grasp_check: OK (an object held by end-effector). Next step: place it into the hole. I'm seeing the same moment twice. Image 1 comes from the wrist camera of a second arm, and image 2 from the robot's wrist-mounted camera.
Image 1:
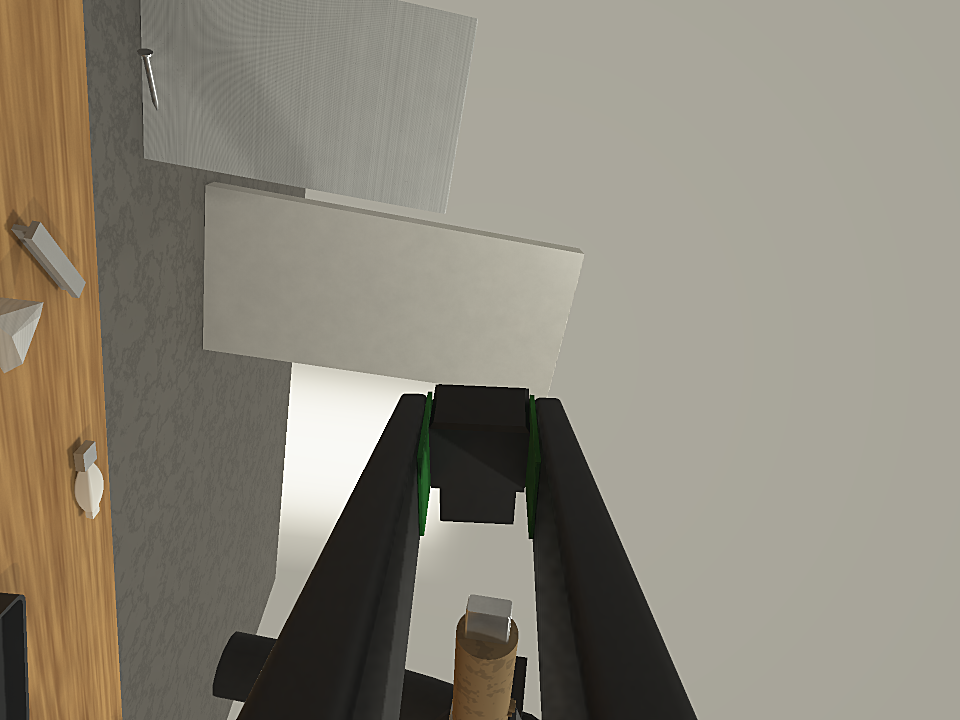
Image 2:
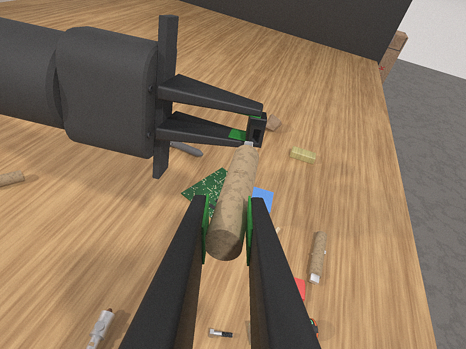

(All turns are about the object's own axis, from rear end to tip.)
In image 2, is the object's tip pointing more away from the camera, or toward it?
away
